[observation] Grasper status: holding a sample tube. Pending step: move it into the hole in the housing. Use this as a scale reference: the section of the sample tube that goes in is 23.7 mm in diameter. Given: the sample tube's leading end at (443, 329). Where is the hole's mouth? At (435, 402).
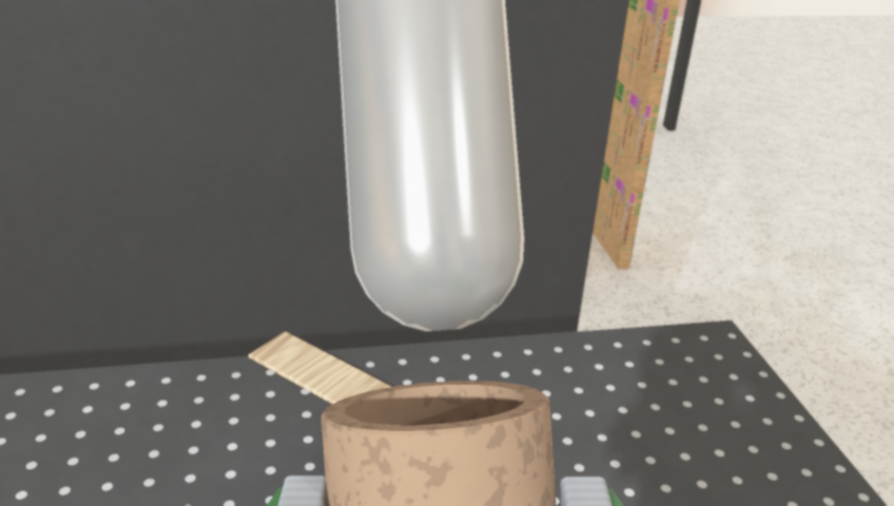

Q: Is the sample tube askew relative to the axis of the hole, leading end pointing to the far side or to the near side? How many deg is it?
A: 6.6° to the near side
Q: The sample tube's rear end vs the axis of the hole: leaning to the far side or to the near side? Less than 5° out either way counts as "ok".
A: far side
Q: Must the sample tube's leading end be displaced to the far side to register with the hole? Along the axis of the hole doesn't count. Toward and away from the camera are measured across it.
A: yes
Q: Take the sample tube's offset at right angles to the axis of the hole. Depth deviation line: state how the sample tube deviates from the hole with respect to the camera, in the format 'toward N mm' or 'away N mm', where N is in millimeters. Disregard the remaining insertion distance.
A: toward 1.7 mm
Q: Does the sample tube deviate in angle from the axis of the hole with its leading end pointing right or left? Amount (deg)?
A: 0.1° right
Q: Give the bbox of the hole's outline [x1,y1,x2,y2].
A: [345, 384, 524, 425]
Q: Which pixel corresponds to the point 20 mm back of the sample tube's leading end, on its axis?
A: (433, 184)
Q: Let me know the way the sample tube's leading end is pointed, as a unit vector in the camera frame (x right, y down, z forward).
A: [0.07, 0.99, -0.09]
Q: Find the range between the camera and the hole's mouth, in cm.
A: 11.4 cm
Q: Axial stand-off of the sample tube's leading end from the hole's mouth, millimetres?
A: 10.2 mm
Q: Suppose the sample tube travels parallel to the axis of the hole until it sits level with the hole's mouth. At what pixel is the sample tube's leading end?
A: (448, 404)
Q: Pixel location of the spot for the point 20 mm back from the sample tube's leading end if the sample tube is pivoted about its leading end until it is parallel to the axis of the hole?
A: (433, 182)
